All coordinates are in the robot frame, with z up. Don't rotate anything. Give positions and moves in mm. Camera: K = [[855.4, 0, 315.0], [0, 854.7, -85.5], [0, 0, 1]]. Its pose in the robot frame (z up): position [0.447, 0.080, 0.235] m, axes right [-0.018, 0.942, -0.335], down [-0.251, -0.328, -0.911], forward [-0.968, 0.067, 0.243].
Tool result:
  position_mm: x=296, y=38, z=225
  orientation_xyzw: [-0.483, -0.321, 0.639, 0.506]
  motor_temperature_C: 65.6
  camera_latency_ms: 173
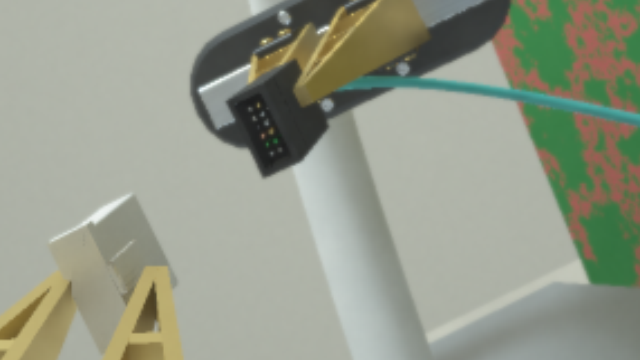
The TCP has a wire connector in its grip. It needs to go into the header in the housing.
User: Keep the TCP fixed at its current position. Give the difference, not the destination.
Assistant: x=0, y=0, z=0
